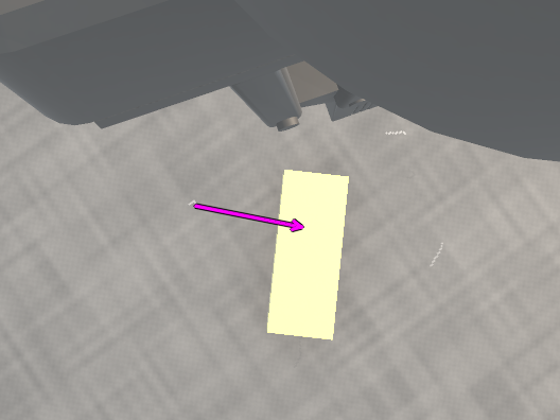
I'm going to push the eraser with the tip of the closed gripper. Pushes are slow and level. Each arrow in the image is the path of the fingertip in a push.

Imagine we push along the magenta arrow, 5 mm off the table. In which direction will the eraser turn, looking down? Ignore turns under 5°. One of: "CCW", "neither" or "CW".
CW
